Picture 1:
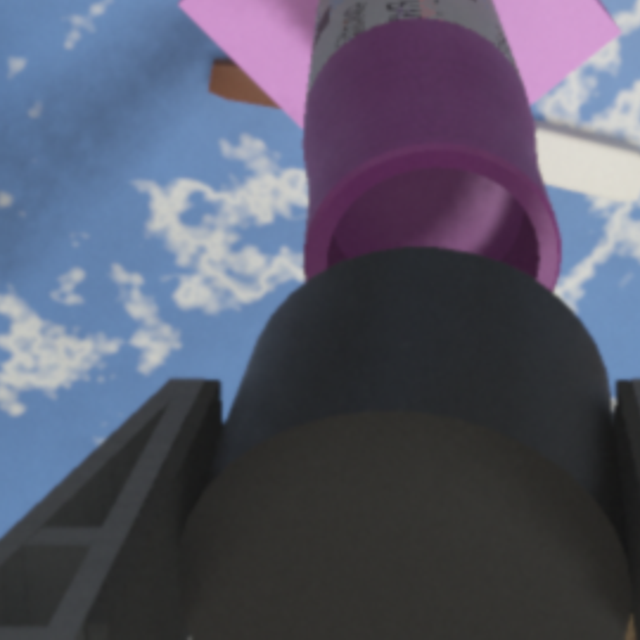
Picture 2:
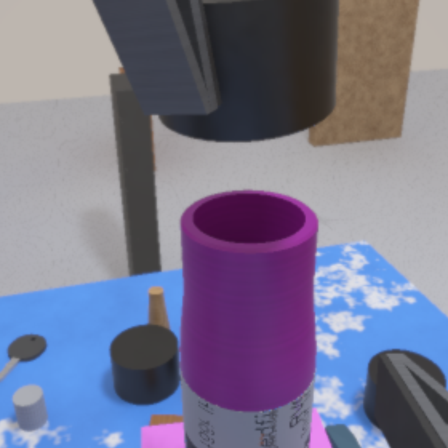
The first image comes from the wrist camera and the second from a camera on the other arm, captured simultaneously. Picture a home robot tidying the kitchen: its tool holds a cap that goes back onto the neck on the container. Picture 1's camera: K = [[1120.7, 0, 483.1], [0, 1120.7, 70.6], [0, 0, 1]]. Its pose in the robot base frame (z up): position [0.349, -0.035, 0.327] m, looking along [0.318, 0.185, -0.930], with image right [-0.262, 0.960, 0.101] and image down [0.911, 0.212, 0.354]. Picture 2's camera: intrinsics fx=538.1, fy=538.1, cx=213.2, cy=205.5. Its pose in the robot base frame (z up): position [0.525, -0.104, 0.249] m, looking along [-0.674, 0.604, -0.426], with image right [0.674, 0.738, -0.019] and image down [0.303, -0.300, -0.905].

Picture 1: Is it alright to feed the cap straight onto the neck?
No. Swing the cap's back end 8.0 degrees right, pivoting on its leading end. Move the cap 3 mm right. Then guide it straight on.
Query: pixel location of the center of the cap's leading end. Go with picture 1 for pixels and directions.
(428,404)
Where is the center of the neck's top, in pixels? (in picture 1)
(434,264)
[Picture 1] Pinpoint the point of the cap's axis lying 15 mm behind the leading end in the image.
(416,492)
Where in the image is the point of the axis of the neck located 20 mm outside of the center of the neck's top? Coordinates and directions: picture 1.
(443,341)
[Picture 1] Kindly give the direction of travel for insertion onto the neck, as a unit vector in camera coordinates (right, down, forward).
[-0.10, -0.35, 0.93]
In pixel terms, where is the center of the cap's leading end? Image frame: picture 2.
(245,104)
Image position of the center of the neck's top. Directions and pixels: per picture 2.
(248,216)
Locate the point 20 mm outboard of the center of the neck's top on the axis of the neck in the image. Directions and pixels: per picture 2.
(249,148)
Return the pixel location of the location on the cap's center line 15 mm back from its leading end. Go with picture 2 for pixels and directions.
(242,44)
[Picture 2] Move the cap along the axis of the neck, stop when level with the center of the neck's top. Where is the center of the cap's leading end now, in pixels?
(244,220)
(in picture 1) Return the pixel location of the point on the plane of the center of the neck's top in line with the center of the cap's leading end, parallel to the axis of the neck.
(416,266)
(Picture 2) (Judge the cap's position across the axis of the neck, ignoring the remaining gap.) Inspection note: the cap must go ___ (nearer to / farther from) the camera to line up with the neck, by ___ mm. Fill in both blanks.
Farther from, 2 mm
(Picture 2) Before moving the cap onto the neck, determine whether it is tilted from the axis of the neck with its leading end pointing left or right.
Right
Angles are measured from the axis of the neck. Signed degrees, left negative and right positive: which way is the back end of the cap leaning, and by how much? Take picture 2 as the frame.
-3.5°
